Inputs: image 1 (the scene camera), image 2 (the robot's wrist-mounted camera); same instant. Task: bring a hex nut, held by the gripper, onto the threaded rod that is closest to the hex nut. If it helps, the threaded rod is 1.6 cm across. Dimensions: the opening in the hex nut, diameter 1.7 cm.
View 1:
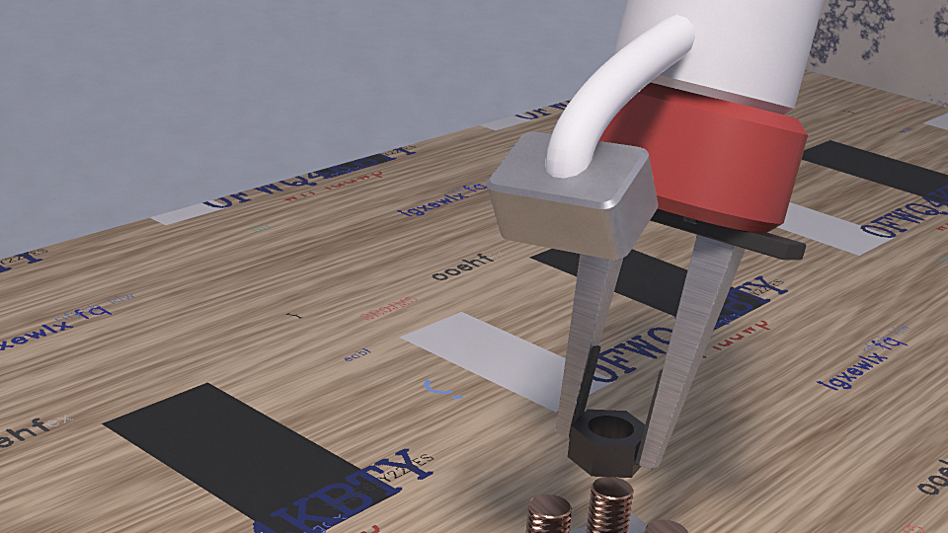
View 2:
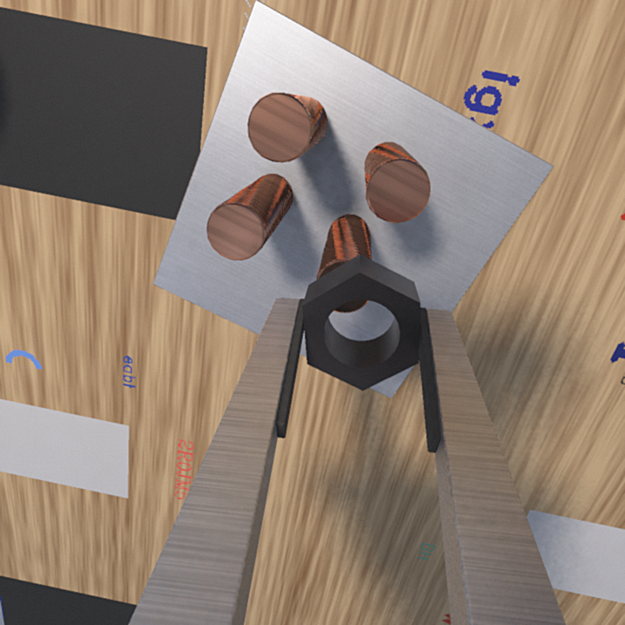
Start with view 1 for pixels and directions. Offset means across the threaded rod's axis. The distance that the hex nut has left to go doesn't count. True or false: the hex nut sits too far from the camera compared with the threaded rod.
True
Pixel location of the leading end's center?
(607, 459)
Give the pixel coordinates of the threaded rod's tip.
(612, 487)
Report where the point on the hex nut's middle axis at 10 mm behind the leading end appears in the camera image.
(609, 435)
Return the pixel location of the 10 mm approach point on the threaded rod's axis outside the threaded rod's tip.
(615, 463)
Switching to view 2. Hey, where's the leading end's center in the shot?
(361, 310)
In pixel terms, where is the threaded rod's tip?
(344, 287)
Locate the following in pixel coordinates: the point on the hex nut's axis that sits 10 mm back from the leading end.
(361, 328)
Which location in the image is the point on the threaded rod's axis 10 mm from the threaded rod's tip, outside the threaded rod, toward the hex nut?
(342, 301)
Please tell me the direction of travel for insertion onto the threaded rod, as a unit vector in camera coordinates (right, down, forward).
[0.10, -0.40, 0.91]
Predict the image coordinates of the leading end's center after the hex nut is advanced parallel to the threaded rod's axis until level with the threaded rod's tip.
(361, 297)
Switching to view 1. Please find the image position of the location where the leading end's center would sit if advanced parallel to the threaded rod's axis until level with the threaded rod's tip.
(604, 479)
